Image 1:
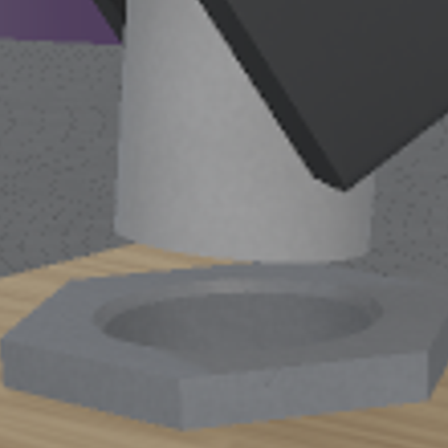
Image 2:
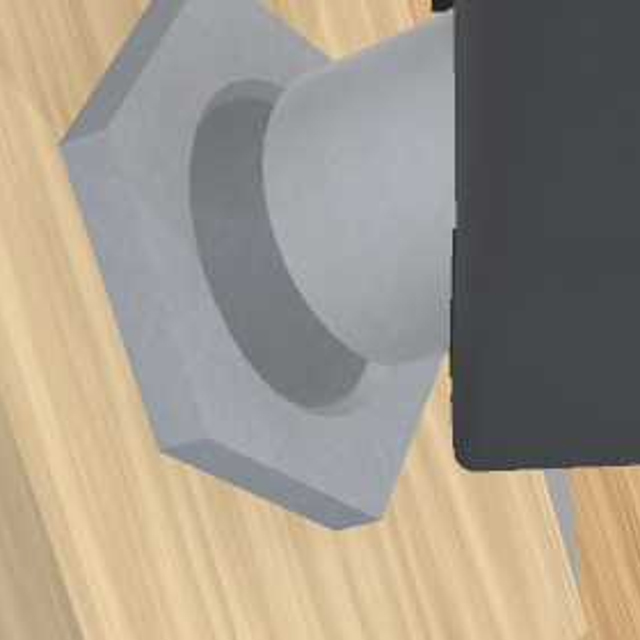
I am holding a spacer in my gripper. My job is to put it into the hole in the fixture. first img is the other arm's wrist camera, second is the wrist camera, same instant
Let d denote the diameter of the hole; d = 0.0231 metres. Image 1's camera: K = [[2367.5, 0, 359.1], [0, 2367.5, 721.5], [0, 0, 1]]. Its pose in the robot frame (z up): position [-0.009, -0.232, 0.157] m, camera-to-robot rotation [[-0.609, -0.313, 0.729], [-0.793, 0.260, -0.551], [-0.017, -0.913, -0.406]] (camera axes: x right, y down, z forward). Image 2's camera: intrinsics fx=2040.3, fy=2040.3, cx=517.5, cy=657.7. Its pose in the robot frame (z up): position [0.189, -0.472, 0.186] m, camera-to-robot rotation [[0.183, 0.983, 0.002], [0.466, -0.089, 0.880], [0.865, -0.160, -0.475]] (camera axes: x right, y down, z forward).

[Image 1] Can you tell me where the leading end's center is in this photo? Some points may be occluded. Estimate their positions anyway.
(241, 238)

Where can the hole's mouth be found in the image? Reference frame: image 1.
(238, 313)

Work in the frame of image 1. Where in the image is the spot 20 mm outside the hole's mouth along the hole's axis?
(228, 74)

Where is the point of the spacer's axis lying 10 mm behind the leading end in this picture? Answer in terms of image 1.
(250, 117)

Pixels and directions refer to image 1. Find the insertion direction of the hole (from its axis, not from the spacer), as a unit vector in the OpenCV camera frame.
[0.02, 0.91, 0.41]

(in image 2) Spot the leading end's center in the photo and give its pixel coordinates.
(367, 219)

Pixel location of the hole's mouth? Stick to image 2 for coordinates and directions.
(297, 249)

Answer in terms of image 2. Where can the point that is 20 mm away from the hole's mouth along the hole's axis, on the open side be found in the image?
(535, 174)

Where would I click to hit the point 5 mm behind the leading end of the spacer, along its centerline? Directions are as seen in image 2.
(421, 198)

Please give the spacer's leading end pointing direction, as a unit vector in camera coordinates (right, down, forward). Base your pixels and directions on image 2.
[-0.80, 0.17, 0.58]

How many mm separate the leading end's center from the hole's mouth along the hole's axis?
6.5 mm

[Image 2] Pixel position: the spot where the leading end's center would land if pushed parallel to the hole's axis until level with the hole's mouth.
(294, 242)

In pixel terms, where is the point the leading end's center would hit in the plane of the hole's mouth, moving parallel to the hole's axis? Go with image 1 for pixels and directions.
(244, 313)

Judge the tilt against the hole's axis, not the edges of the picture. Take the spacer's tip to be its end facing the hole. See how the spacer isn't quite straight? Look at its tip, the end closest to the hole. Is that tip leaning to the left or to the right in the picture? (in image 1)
Left

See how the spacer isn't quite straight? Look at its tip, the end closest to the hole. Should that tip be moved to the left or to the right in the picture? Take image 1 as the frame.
Right

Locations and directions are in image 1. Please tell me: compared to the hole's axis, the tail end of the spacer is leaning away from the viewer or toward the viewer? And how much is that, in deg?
away, 3°

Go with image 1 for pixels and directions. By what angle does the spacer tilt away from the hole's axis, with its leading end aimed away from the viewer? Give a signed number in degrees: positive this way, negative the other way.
-3

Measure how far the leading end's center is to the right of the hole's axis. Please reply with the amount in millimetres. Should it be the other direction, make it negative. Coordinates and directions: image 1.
0.6

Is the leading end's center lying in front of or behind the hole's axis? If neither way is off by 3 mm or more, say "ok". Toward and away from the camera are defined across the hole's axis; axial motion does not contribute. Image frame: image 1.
ok

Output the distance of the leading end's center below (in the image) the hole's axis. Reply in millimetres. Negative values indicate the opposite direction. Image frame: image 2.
-0.5

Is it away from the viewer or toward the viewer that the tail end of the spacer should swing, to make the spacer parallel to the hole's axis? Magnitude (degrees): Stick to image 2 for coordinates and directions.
away, 6°

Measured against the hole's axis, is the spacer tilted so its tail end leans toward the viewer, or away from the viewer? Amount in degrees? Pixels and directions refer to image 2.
toward, 6°
